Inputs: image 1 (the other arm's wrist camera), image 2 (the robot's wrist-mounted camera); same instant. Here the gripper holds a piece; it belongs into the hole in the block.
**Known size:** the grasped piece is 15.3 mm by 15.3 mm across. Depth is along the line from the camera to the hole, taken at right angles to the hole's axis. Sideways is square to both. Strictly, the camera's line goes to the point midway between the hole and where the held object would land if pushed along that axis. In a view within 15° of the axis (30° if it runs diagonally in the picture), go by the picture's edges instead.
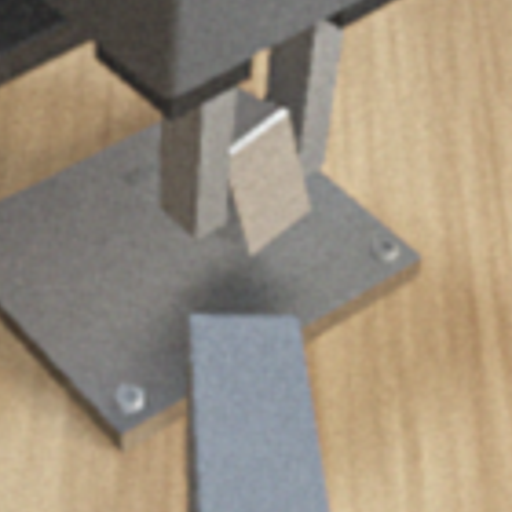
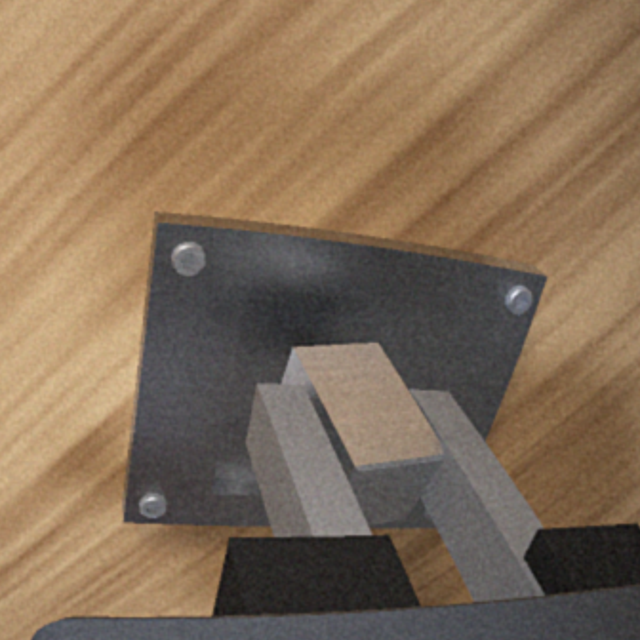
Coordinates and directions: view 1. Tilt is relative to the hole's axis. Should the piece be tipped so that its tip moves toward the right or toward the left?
Its tip should move toward the left.
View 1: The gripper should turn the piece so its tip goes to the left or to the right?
So the tip goes to the left.
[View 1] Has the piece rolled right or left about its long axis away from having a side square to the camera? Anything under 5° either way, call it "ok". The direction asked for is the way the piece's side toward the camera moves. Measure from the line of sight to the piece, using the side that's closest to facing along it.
right
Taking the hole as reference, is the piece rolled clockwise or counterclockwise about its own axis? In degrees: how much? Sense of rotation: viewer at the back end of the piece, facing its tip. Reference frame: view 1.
counterclockwise, 2°
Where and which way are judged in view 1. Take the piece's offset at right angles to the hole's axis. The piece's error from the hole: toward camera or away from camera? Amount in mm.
Toward camera, 20.0 mm.
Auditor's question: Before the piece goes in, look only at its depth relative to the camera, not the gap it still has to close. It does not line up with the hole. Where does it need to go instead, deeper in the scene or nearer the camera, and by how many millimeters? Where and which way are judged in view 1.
Deeper in the scene, 20.0 mm
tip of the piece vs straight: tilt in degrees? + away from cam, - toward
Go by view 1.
-3°
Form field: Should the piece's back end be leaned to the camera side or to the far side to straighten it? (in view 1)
The back end should be leaned 3° to the camera side.
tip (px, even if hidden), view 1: [255, 218]
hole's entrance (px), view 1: [182, 184]
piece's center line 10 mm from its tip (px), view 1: [244, 178]
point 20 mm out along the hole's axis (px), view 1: [185, 108]
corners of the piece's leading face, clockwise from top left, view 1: [204, 224], [258, 183], [306, 212], [252, 254]
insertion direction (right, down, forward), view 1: [-0.03, 0.60, 0.80]
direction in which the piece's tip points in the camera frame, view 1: [0.24, 0.63, 0.74]
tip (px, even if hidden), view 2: [322, 378]
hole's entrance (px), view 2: [264, 458]
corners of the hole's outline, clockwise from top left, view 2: [226, 415], [321, 420], [298, 496], [210, 493]
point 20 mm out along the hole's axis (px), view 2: [288, 528]
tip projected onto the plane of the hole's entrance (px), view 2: [304, 345]
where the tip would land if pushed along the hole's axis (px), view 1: [251, 259]
